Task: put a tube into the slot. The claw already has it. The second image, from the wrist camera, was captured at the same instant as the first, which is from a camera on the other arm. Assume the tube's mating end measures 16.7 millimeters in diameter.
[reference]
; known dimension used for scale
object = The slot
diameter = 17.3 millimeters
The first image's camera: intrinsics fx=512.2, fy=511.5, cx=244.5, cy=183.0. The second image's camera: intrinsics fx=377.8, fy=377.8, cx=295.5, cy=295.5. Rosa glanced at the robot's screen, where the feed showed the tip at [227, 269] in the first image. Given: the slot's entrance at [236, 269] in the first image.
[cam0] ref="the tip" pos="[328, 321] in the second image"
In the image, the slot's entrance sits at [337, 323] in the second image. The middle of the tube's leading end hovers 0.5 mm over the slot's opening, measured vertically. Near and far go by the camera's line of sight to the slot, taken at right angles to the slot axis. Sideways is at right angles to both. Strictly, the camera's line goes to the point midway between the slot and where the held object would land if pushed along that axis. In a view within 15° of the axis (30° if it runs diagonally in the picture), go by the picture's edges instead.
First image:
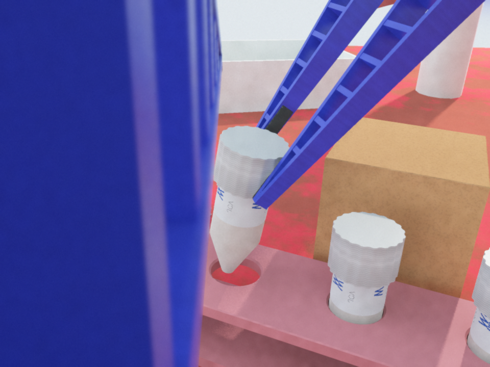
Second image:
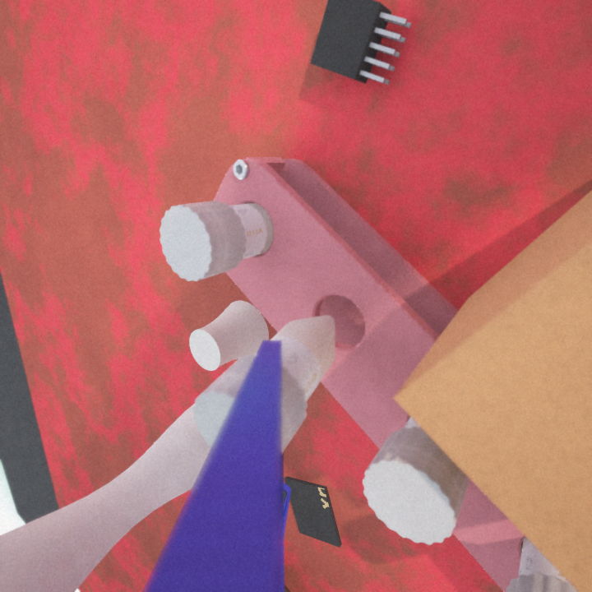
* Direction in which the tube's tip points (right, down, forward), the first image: [-0.18, 0.84, 0.51]

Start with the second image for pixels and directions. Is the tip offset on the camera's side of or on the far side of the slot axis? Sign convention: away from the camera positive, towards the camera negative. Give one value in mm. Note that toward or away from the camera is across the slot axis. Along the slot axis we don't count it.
2.1
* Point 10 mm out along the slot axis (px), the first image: [237, 244]
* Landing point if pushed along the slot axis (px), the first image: [227, 270]
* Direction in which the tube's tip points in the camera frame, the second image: [0.47, -0.41, 0.78]
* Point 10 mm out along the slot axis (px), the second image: [320, 335]

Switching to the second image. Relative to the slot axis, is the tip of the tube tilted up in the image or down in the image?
Up

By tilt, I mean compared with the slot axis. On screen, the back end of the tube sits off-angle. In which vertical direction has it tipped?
Down
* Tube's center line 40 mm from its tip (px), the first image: [249, 168]
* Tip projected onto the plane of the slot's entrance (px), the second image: [329, 320]

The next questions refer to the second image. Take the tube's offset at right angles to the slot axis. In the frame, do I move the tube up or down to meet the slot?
down

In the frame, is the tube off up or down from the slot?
up
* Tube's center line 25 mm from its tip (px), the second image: [289, 367]
